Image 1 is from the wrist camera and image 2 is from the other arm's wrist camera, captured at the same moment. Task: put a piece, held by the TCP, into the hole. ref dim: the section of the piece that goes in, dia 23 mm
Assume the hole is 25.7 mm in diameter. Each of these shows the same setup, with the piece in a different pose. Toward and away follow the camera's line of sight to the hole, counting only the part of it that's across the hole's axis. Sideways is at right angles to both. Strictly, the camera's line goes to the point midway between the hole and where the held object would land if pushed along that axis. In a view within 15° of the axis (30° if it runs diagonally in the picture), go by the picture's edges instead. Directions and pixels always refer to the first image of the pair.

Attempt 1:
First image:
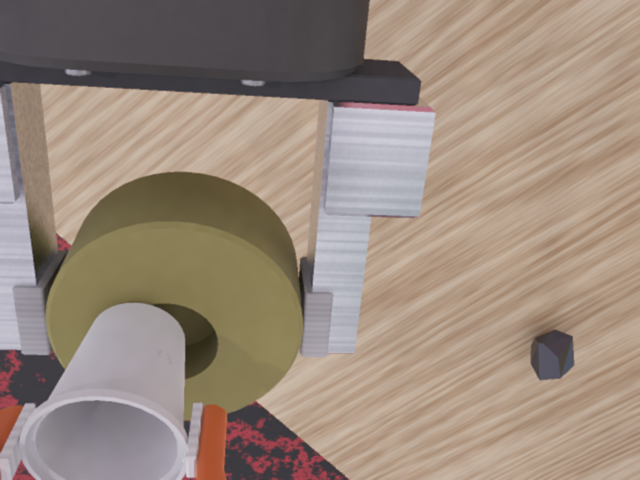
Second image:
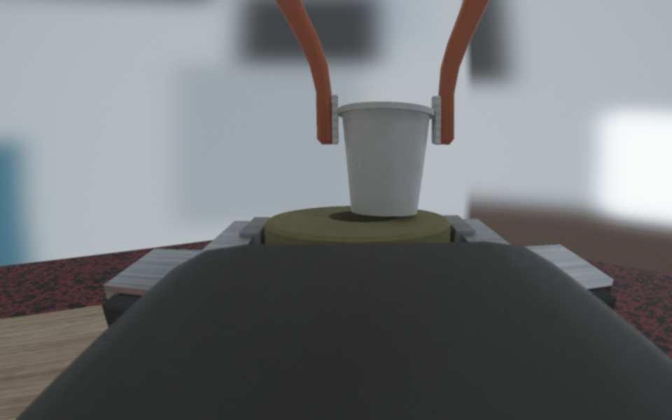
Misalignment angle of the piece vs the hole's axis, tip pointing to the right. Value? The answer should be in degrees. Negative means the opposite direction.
1

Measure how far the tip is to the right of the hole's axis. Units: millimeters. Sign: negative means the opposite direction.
-7.3

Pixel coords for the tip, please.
(138, 339)

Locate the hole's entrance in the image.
(167, 343)

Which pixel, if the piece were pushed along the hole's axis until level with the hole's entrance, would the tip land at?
(139, 334)

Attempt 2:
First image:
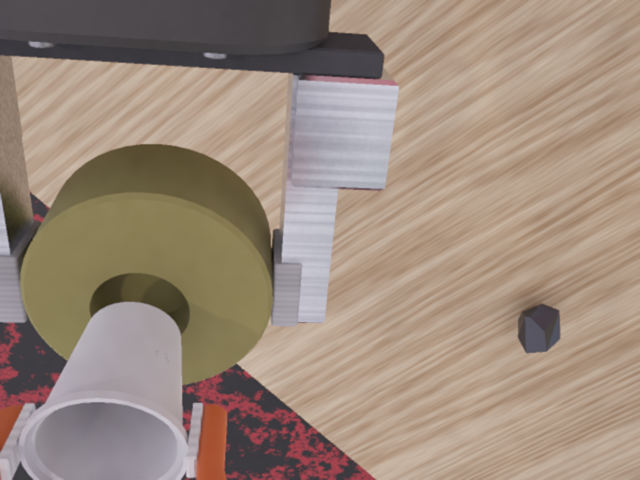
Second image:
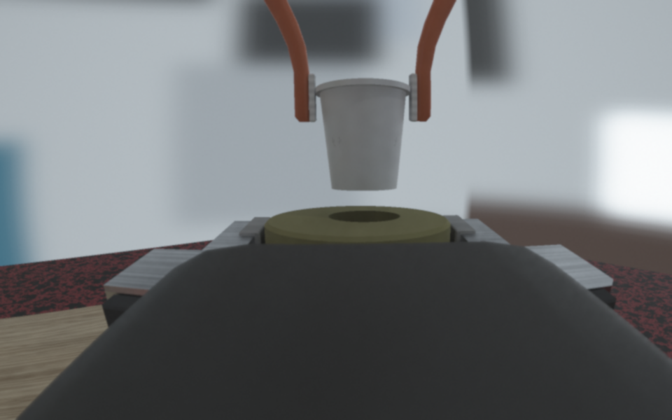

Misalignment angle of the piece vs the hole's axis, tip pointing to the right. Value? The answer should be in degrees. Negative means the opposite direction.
0

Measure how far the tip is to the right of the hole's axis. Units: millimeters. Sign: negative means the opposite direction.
0.0

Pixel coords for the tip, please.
(134, 338)

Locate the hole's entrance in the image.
(140, 312)

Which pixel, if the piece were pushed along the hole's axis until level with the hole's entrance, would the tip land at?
(140, 312)

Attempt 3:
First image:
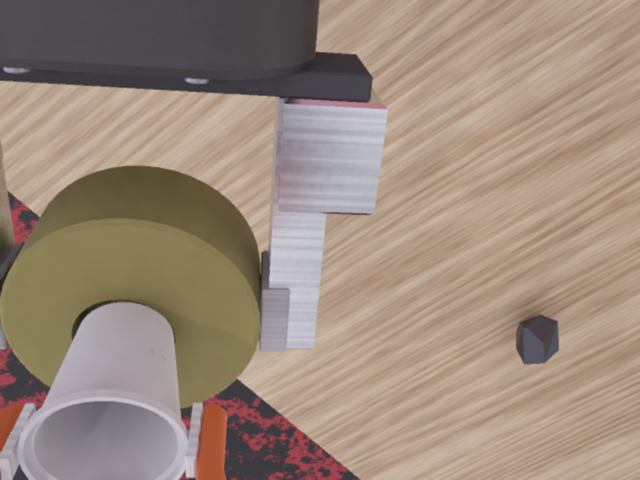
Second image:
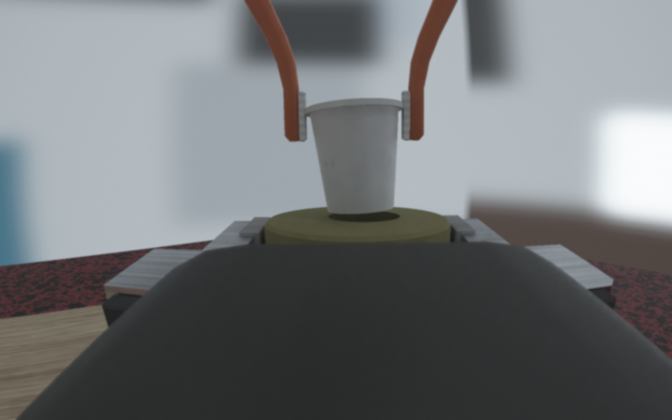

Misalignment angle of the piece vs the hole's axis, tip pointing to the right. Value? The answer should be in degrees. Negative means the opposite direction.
-3

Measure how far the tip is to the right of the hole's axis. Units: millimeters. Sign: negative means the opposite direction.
0.6

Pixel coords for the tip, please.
(126, 338)

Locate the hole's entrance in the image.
(124, 339)

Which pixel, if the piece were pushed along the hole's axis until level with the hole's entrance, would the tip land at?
(128, 330)

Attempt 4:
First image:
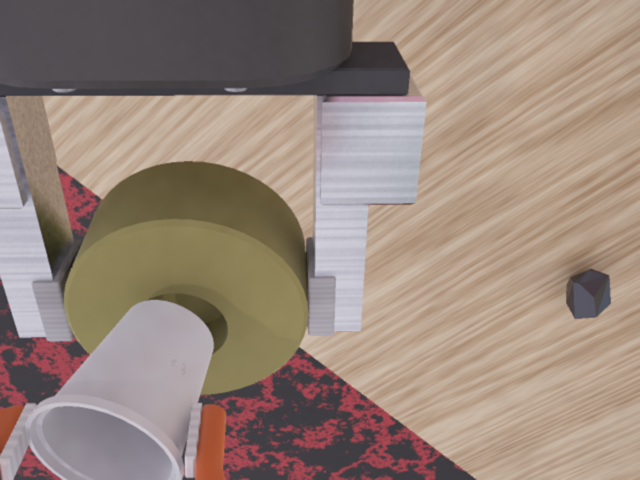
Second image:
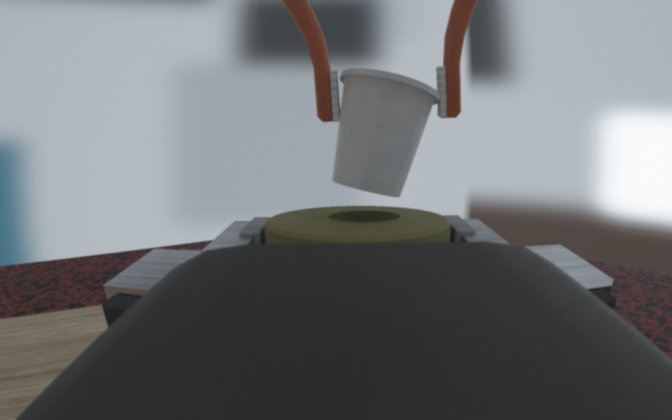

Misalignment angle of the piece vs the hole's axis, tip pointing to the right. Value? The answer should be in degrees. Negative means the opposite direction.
14

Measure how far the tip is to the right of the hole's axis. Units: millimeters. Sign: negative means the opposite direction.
-2.4

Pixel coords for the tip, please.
(169, 335)

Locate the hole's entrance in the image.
(180, 328)

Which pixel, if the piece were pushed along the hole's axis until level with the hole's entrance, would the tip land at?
(175, 306)

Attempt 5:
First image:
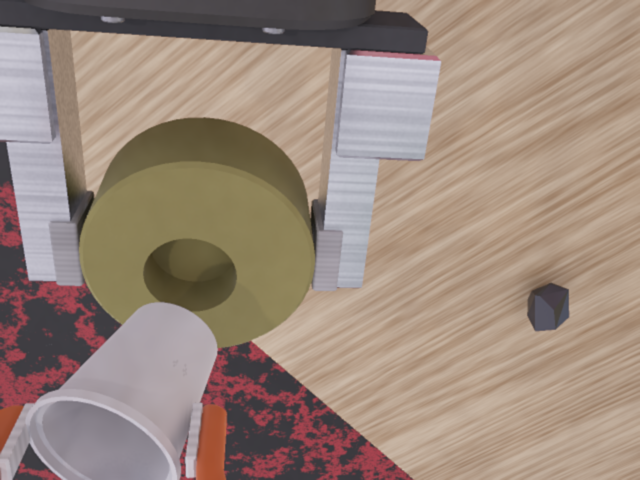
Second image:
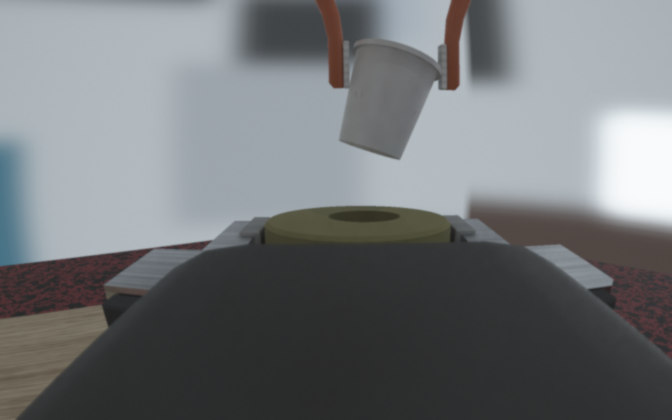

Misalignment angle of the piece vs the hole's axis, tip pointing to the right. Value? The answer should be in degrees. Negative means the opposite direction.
18

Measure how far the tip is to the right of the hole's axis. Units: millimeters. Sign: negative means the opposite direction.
-1.8

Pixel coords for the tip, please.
(173, 338)

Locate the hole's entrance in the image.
(190, 276)

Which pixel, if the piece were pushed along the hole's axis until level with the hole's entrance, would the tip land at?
(183, 280)
